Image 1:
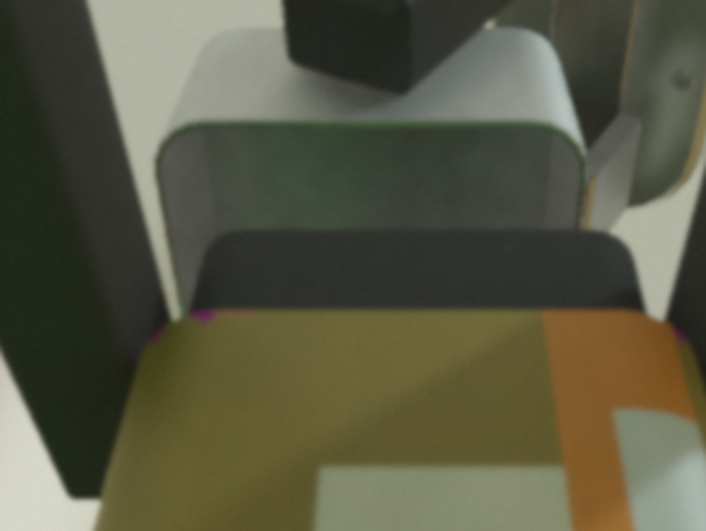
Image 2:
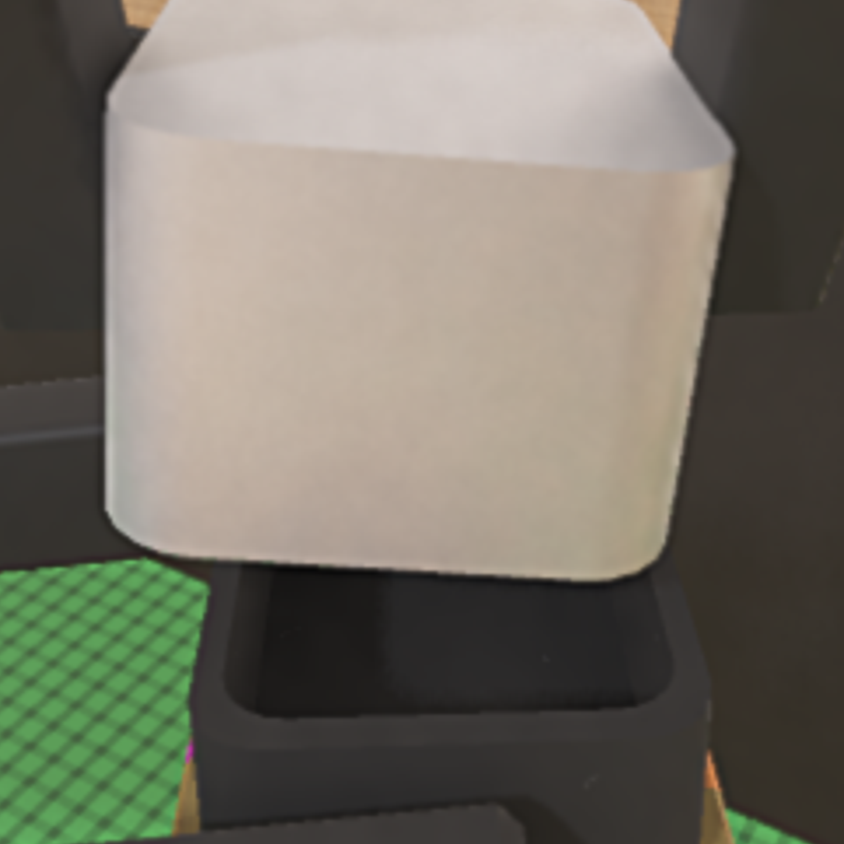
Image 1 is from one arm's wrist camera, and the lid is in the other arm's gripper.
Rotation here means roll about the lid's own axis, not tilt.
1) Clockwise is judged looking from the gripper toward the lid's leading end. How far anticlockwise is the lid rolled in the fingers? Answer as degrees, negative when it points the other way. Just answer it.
0.0

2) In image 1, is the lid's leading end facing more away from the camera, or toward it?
Toward
